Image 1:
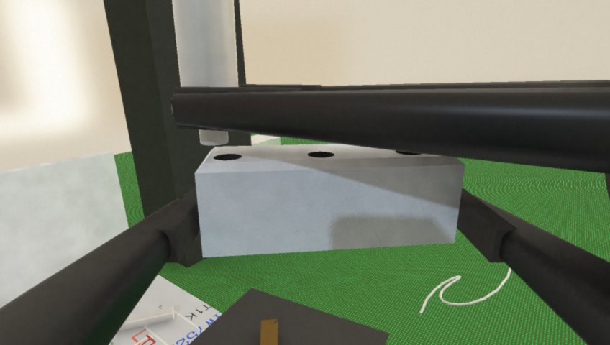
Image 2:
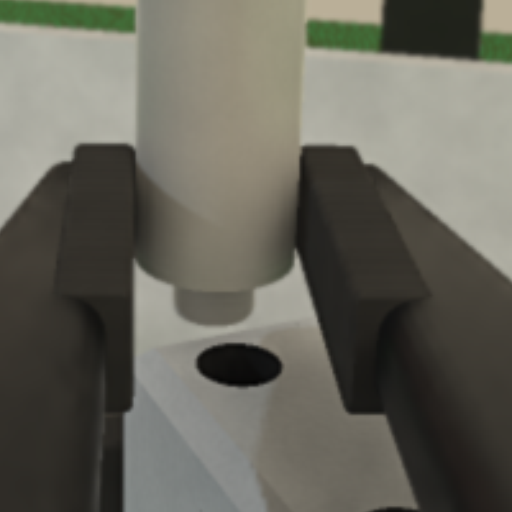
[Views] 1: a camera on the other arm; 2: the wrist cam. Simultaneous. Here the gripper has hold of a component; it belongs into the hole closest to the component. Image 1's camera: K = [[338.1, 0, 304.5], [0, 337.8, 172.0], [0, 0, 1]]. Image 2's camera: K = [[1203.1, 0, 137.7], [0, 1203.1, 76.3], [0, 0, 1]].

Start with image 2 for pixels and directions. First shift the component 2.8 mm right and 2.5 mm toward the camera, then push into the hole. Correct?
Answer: Yes. It's already straight, so go ahead.
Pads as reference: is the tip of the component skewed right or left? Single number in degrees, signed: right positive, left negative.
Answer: 0.0
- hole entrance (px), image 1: (227, 157)
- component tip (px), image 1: (214, 142)
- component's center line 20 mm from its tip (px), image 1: (209, 74)
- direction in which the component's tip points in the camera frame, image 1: [0.00, 0.96, 0.28]
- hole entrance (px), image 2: (238, 364)
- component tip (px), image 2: (212, 307)
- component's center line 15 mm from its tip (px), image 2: (216, 169)
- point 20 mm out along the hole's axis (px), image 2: (245, 178)
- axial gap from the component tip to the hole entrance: 4.9 mm
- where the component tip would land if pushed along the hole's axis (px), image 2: (211, 350)
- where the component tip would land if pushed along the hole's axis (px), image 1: (215, 158)
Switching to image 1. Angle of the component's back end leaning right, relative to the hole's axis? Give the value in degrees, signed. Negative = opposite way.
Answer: 0.0
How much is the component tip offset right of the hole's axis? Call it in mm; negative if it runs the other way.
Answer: -3.6
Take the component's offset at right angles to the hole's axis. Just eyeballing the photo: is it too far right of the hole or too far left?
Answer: It's too far left.
